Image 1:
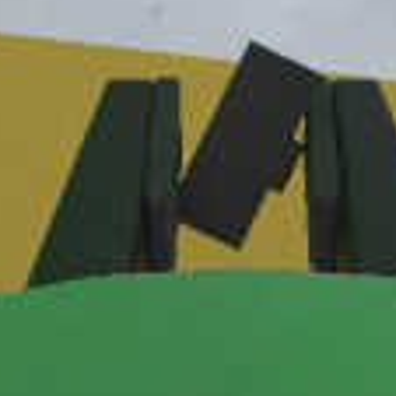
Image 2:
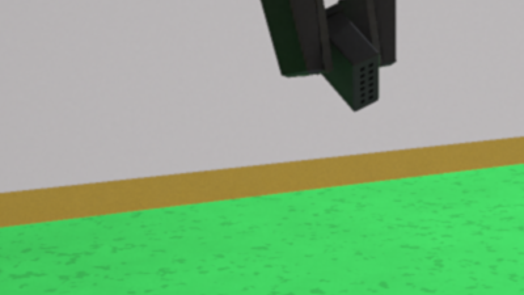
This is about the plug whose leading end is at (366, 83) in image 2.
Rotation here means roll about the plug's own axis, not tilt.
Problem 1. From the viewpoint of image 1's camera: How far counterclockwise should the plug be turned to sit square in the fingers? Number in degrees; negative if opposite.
26
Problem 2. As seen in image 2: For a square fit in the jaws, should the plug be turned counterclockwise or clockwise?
clockwise
